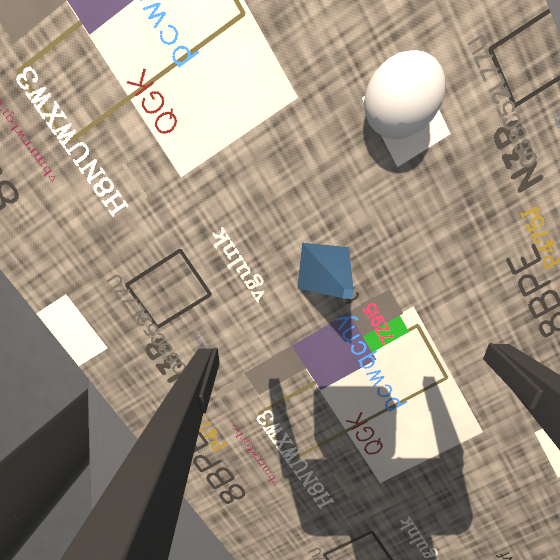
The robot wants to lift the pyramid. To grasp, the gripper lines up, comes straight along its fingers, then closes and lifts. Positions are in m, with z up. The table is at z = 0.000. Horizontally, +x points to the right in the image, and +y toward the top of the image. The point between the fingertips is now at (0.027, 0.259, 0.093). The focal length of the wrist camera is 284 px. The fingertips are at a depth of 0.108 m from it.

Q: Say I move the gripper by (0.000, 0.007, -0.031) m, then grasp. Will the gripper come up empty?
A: Yes.

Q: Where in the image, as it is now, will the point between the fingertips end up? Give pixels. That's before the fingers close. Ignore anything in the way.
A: (337, 310)

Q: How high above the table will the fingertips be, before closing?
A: 0.063 m
